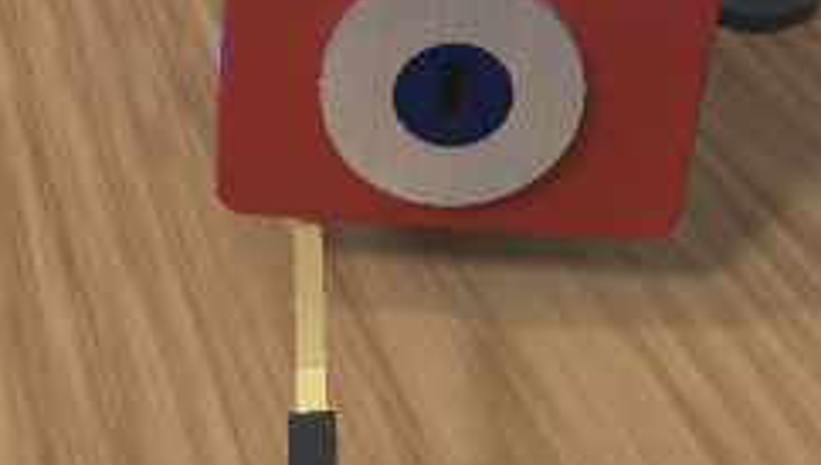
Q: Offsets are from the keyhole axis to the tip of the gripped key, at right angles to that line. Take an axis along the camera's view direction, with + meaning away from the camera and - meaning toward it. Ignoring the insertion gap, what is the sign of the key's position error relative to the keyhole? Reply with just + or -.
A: -
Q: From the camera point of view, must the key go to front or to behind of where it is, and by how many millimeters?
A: To behind, 1.7 mm
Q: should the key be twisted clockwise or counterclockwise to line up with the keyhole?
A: clockwise
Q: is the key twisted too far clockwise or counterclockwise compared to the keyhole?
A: counterclockwise
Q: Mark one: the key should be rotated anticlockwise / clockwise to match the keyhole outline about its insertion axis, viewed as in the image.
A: clockwise
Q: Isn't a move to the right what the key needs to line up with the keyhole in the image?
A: Yes
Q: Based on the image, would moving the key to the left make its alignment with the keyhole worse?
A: Yes
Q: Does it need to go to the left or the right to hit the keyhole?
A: right
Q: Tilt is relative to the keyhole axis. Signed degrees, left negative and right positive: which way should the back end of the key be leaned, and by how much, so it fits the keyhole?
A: -2°
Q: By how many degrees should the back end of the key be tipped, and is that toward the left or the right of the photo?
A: 2°, toward the left.
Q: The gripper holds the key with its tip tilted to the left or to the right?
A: The tip is tilted to the left.
